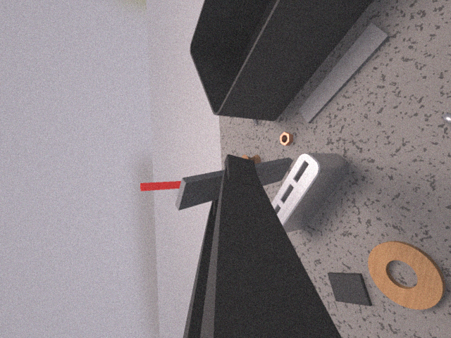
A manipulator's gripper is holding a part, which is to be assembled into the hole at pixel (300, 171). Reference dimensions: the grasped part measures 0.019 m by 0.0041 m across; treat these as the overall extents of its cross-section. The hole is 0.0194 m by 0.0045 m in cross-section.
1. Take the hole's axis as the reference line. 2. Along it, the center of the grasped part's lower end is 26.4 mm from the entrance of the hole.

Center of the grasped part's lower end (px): [285, 169]
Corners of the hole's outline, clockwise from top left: [304, 160], [308, 164], [296, 182], [293, 178]
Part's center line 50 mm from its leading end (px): [235, 181]
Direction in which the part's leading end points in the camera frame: [0.77, -0.15, 0.62]
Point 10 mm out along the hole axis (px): [292, 172]
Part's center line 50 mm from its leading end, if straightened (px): [227, 171]
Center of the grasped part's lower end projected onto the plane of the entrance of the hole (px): [309, 168]

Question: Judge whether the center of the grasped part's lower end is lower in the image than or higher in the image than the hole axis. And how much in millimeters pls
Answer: Higher, 2.6 mm

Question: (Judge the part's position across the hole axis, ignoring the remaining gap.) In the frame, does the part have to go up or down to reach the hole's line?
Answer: It has to go down in the frame.

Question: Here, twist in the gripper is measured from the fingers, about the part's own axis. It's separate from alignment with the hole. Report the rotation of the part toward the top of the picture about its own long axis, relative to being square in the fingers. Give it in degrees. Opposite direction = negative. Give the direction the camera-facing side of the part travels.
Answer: 0

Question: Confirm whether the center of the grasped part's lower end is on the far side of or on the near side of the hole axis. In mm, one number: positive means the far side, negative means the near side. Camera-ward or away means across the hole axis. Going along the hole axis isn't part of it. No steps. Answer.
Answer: -9.1

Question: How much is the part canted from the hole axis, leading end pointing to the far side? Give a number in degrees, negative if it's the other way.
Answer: 8

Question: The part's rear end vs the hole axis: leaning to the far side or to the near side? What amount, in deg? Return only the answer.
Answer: Near side, 8°

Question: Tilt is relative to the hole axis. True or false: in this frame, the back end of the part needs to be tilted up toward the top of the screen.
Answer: True

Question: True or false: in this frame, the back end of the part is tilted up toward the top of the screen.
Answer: False
